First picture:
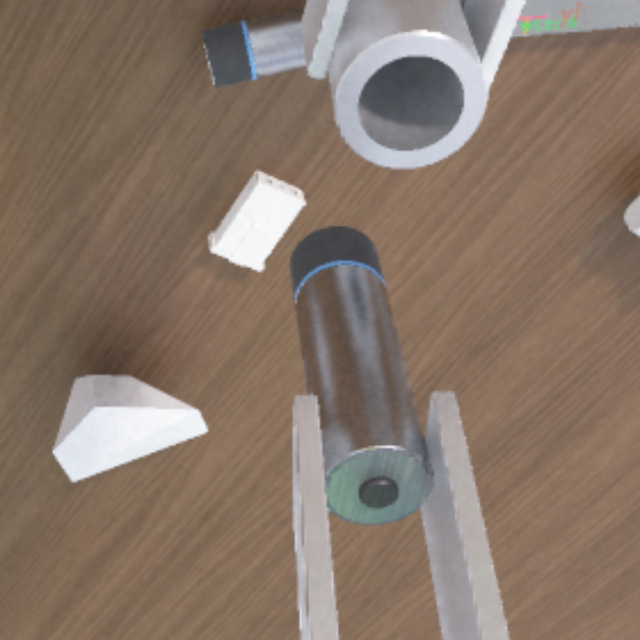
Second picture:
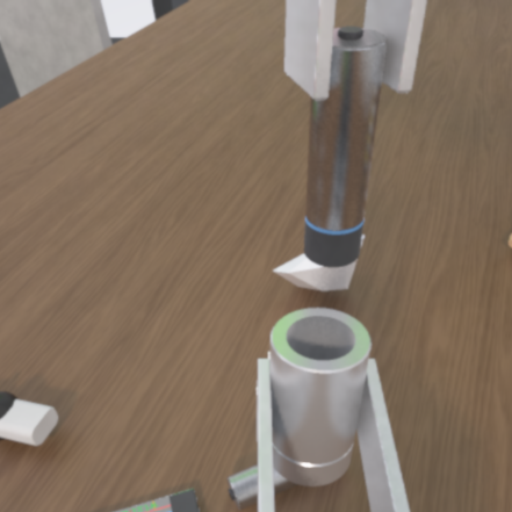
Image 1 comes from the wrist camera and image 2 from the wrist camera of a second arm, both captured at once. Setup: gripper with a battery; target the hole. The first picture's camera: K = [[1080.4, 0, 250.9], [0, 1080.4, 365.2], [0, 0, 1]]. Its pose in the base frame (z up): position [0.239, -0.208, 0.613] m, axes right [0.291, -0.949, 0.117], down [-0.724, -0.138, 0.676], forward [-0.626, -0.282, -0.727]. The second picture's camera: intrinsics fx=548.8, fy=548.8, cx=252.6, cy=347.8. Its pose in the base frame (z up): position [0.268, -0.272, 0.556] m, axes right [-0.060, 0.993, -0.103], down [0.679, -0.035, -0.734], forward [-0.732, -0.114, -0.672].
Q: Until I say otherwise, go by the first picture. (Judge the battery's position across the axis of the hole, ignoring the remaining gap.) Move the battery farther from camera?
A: No

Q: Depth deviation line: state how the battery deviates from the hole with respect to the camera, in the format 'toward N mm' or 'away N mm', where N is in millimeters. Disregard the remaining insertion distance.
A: away 21.6 mm

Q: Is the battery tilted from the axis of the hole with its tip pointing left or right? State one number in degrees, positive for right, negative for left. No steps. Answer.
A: -2.6

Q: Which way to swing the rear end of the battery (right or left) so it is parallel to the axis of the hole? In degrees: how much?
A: left, 2.6°

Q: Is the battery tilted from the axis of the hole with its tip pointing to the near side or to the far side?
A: far side

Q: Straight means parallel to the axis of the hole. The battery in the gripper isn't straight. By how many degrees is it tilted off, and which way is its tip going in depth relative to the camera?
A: 2.4°, tip away from the camera

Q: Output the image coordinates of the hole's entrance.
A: x=411, y=104

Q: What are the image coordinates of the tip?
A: x=333, y=262

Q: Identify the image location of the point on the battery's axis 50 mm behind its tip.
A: x=378, y=488

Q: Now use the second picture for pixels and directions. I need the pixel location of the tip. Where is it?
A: x=331, y=252

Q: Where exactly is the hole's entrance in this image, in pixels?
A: x=320, y=337

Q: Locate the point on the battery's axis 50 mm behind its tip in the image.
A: x=350, y=36

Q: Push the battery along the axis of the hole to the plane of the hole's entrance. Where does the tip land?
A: x=329, y=273

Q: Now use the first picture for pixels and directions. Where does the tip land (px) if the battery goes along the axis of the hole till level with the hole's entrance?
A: x=330, y=238
